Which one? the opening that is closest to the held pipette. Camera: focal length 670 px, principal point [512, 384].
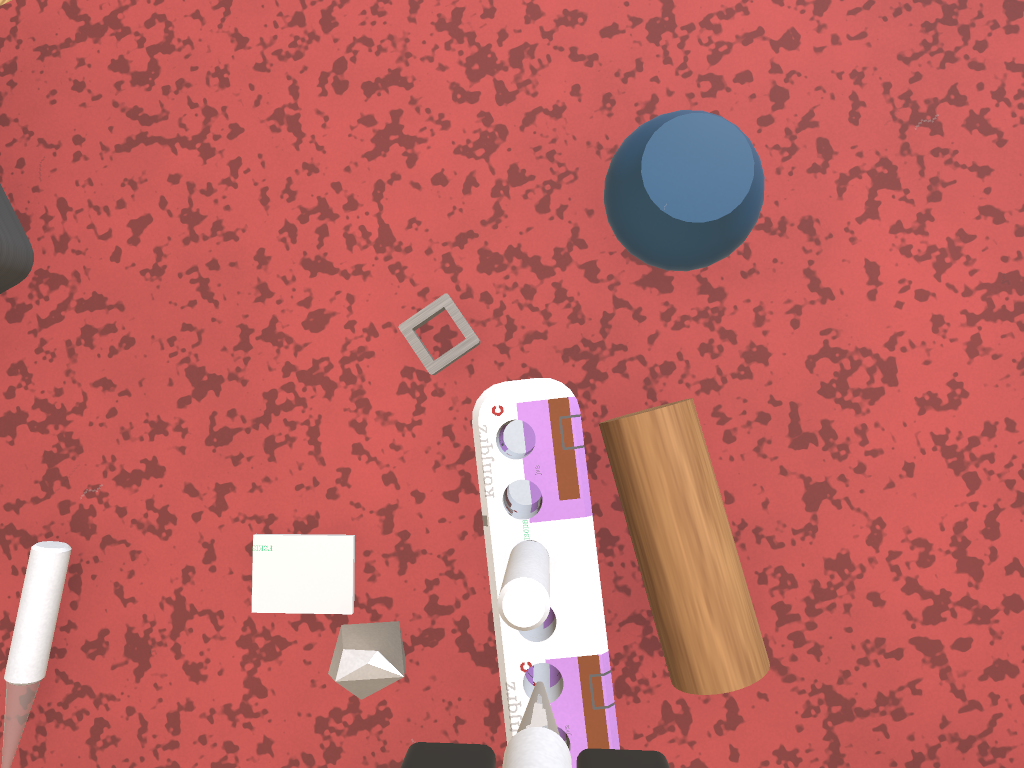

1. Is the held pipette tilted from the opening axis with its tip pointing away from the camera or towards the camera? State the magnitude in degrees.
1° away
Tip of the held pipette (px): [539, 685]
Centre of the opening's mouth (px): [536, 621]
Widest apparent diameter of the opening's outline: 41 px
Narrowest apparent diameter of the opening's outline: 40 px
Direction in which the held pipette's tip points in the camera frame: [0.05, 0.06, 1.00]
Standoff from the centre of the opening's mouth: 40.4 mm
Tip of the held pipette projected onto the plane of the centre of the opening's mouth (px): [541, 623]
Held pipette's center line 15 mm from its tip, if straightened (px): [538, 719]
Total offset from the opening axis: 1.4 mm
